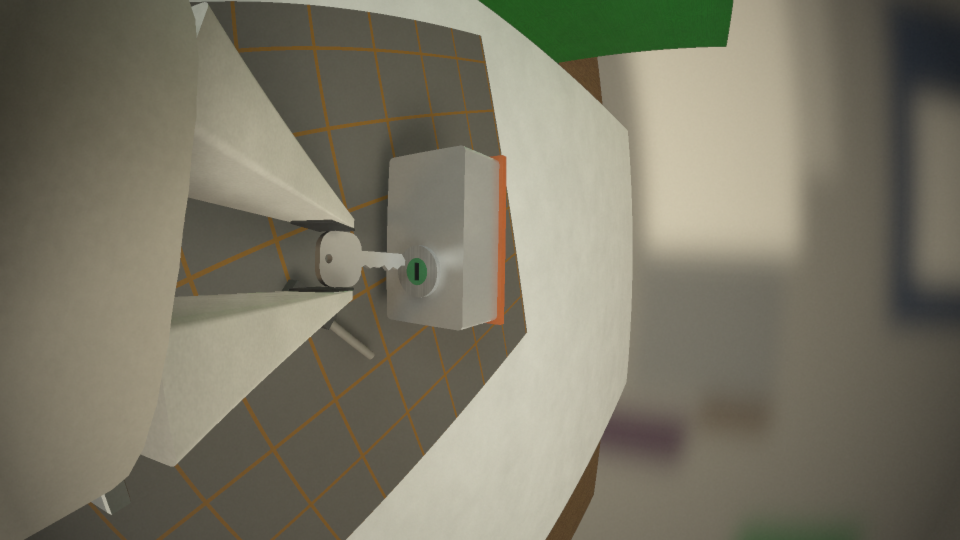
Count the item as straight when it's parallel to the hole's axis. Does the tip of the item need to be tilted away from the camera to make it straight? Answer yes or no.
no
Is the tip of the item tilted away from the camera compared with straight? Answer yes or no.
yes
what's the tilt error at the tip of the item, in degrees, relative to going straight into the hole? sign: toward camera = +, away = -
-2.6°
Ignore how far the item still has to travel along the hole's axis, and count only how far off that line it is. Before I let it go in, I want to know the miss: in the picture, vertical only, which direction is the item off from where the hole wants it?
Up
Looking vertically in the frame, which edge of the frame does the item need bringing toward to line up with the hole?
The bottom edge
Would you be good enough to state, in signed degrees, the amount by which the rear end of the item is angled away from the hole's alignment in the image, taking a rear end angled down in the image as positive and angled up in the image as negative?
-3.2°
